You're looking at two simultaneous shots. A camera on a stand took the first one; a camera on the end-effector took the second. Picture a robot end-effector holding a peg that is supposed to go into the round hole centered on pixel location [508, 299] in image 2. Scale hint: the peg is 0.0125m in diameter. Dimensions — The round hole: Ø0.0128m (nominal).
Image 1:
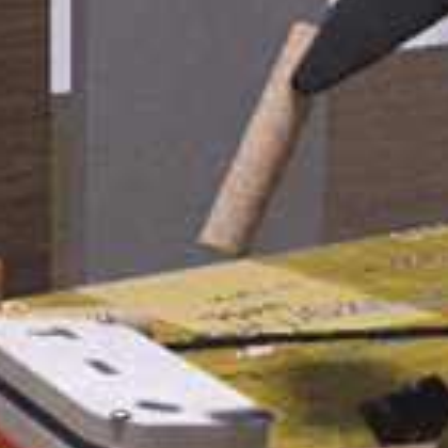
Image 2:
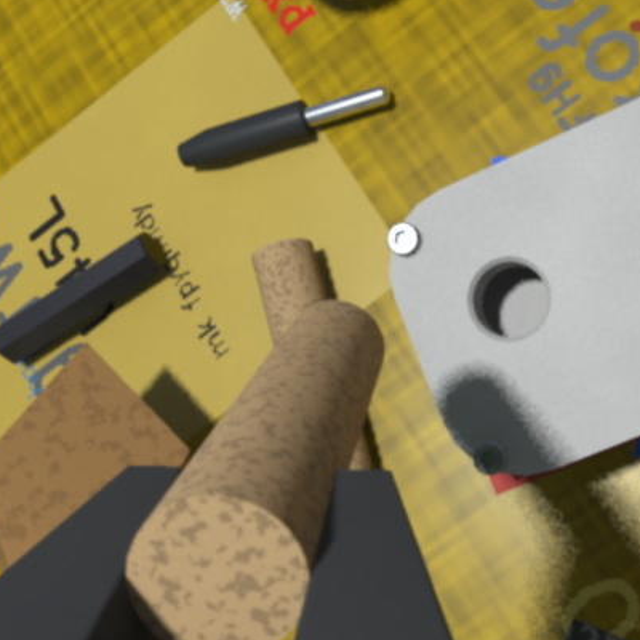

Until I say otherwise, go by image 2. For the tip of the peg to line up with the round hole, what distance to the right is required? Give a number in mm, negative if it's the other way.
13.7
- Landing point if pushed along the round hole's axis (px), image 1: [199, 422]
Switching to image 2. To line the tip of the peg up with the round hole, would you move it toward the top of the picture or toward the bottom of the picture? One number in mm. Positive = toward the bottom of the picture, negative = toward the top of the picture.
-9.6
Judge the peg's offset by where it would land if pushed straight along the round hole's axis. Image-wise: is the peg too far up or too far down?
Too far down
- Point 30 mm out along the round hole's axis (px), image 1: [173, 292]
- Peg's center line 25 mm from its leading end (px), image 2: [301, 415]
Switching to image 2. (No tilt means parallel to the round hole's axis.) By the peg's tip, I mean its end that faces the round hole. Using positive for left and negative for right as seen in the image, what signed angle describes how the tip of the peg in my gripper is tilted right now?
12°
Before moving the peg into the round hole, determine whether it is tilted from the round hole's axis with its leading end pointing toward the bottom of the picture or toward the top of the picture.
Up
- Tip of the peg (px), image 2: [335, 348]
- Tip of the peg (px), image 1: [221, 251]
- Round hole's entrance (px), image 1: [159, 404]
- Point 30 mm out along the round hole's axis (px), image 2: [467, 281]
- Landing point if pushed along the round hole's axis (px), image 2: [429, 357]
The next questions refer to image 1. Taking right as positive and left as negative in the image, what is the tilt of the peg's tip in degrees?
-17°
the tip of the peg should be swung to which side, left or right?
right
